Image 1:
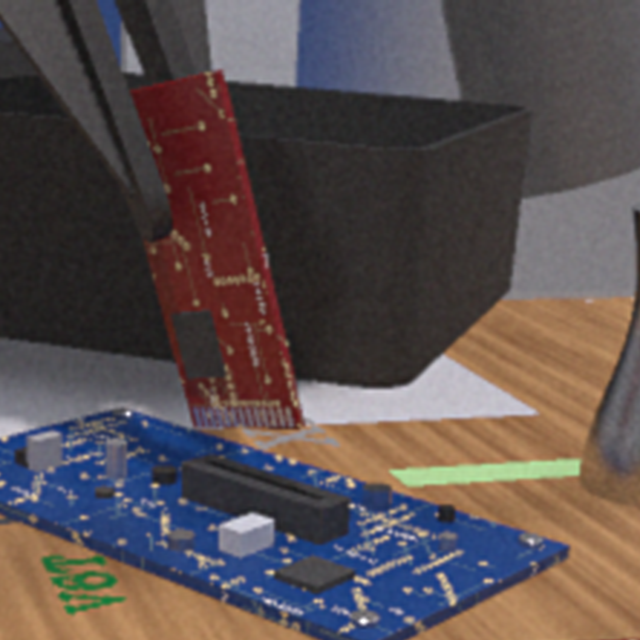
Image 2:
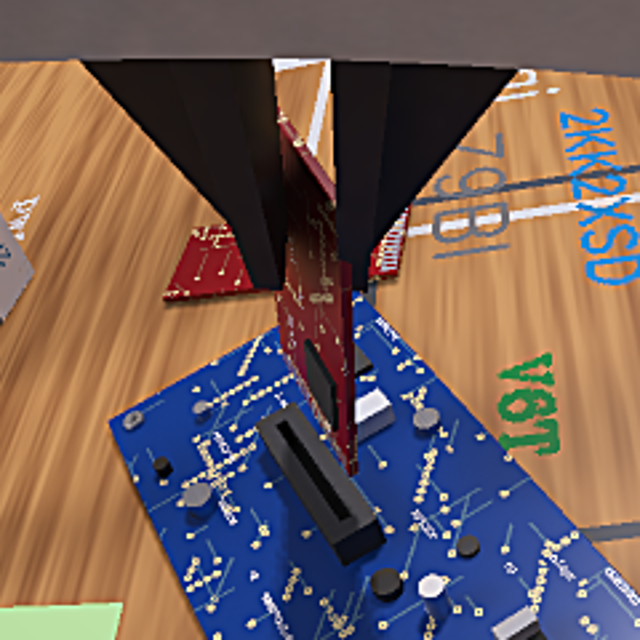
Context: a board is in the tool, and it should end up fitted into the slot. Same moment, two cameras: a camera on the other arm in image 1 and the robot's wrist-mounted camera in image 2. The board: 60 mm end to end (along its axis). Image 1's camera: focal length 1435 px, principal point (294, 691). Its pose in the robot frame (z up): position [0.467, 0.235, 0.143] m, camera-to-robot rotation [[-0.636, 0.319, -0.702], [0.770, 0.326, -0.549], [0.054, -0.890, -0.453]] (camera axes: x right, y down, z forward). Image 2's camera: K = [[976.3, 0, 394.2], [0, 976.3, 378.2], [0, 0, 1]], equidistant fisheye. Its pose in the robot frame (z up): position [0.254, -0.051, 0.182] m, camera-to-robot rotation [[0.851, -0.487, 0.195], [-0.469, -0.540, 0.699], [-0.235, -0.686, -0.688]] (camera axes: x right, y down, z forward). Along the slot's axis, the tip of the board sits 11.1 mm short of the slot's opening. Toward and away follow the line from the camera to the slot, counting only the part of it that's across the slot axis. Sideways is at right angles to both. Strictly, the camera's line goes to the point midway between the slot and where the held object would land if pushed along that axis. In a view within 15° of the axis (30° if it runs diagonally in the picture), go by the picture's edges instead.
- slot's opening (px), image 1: (264, 480)
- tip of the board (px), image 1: (247, 427)
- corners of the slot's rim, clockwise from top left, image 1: (204, 463), (212, 460), (327, 497), (319, 500)
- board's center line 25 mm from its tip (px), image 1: (213, 291)
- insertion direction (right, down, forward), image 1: [-0.05, 0.89, 0.45]
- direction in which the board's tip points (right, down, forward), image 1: [0.23, 0.88, 0.41]
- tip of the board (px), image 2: (318, 413)
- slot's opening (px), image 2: (311, 467)
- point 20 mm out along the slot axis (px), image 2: (275, 392)
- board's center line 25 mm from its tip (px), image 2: (310, 318)
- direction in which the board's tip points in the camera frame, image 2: [-0.01, 0.60, 0.80]
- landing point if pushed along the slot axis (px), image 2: (336, 454)
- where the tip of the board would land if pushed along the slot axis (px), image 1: (245, 485)
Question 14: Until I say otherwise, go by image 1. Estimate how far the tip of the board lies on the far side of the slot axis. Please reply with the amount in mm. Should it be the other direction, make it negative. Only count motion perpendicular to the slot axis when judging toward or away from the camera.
-3.6
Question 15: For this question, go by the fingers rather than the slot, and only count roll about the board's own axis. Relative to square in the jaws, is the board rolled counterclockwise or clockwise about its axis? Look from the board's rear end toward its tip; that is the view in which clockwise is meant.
counterclockwise
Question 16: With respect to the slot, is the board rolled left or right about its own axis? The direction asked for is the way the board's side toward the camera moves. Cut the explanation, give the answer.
left
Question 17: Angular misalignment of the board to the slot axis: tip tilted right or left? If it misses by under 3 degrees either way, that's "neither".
right
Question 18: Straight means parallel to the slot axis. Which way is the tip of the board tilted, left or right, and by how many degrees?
Right, 16.1 degrees
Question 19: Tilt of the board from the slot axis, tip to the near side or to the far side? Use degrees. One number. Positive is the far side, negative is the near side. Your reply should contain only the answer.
-2.5
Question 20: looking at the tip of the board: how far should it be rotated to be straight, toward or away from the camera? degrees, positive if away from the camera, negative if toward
+2.5°
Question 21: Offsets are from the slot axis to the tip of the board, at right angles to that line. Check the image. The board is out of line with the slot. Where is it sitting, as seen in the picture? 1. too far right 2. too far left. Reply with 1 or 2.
2
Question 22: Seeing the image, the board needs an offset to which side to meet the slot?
The right
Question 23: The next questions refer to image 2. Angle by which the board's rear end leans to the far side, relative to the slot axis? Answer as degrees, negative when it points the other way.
-12.7
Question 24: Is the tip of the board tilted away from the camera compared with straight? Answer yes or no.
yes
